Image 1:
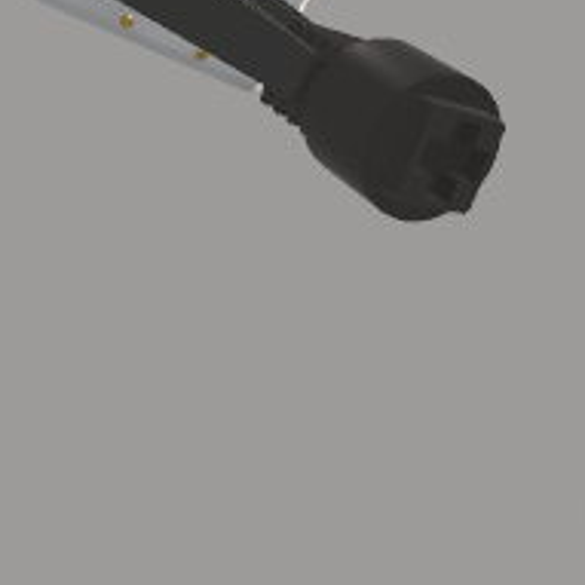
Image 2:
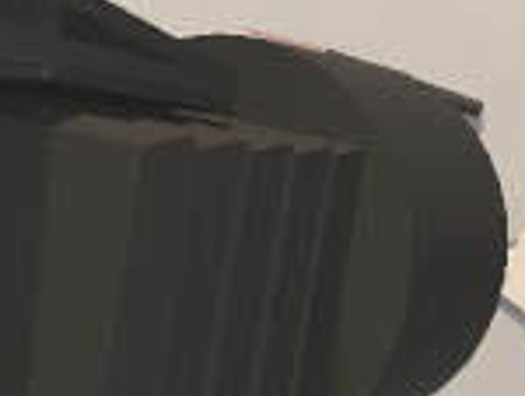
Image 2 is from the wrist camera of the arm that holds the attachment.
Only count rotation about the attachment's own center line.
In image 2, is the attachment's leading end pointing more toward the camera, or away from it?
Away

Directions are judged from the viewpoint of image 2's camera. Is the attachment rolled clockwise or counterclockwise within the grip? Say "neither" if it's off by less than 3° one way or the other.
Clockwise

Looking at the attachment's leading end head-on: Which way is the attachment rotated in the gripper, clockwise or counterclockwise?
Counterclockwise

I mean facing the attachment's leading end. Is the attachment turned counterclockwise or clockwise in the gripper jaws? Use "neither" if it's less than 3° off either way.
Counterclockwise

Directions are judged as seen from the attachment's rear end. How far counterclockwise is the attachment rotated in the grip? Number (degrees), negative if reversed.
-8
